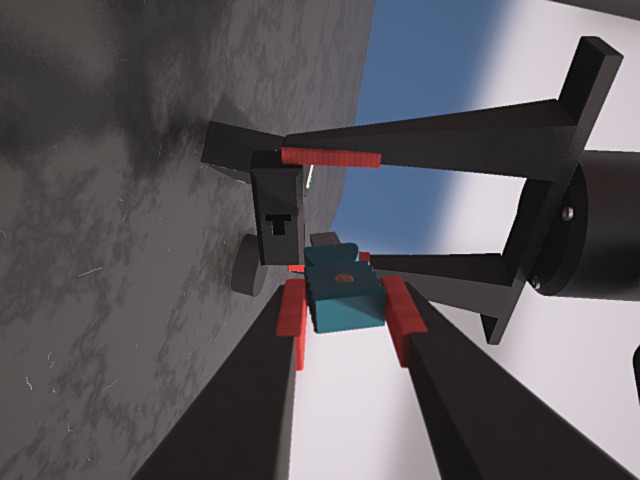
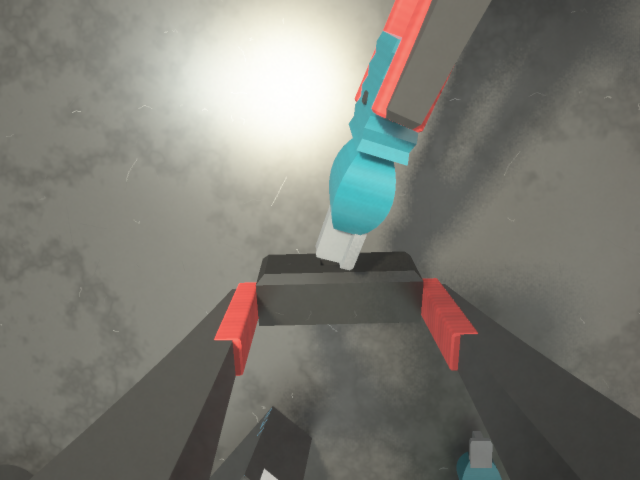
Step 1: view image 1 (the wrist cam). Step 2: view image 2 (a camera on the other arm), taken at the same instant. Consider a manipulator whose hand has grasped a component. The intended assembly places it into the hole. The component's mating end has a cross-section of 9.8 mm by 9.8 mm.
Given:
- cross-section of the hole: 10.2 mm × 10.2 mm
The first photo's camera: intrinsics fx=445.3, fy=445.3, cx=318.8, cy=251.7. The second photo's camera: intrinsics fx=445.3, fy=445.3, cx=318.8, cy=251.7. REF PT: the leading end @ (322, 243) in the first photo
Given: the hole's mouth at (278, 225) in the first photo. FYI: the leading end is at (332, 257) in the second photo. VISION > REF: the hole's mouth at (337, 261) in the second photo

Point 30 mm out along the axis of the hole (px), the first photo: (273, 277)
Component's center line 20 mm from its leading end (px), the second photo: (358, 189)
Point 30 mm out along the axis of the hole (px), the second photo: (336, 163)
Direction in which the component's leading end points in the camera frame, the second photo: [-0.30, 0.83, 0.48]
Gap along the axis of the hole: 9.0 mm
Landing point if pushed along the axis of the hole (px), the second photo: (332, 287)
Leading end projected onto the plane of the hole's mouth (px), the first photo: (322, 229)
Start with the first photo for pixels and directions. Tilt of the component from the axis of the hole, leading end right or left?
Left
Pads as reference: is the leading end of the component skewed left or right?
Left
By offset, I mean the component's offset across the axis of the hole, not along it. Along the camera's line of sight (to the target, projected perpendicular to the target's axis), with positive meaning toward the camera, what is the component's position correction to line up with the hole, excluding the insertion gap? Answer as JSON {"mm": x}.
{"mm": 1.3}
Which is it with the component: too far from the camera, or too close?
Too far from the camera, 1.3 mm.
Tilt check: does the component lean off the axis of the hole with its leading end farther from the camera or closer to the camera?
Farther
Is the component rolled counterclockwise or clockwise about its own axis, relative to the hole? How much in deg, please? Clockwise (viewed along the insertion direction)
2° counterclockwise
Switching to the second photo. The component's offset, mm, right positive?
-1.4 mm
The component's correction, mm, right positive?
1.4 mm
